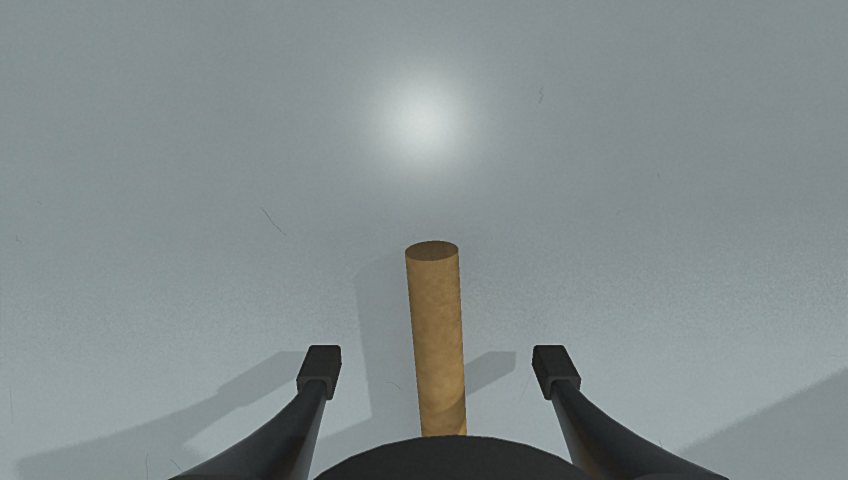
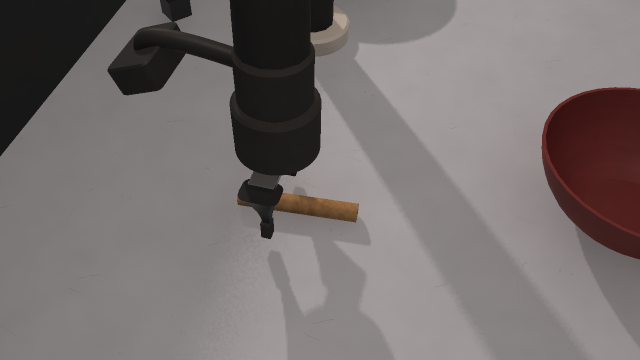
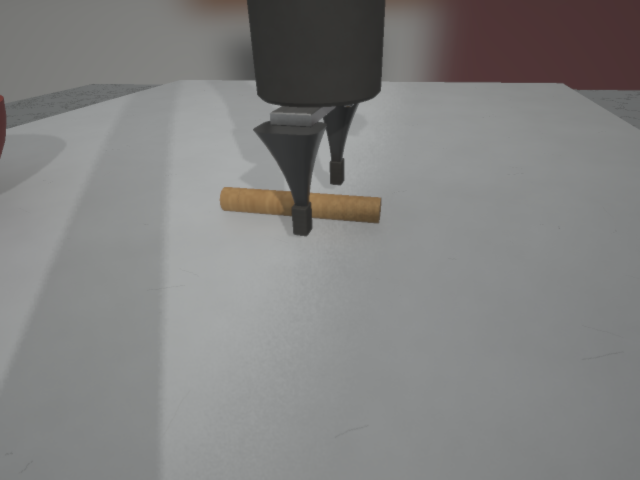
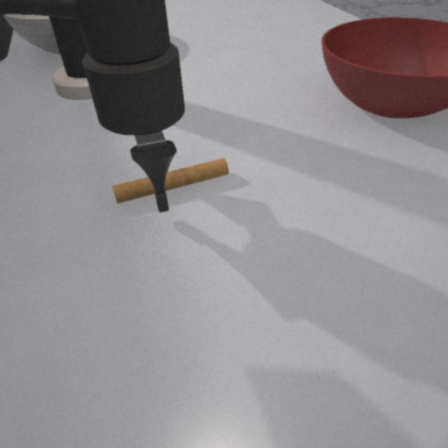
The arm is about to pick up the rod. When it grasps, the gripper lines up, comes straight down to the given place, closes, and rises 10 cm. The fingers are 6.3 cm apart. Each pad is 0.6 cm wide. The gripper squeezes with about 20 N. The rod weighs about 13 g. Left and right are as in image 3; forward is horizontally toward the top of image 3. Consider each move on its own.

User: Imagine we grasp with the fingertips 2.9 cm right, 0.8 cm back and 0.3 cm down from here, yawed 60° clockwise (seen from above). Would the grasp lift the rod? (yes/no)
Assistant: no

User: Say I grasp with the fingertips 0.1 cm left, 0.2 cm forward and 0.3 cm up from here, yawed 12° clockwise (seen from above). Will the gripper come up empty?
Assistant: Yes

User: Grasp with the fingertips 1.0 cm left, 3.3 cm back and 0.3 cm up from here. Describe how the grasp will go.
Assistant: A finger hits the rod on the way in.
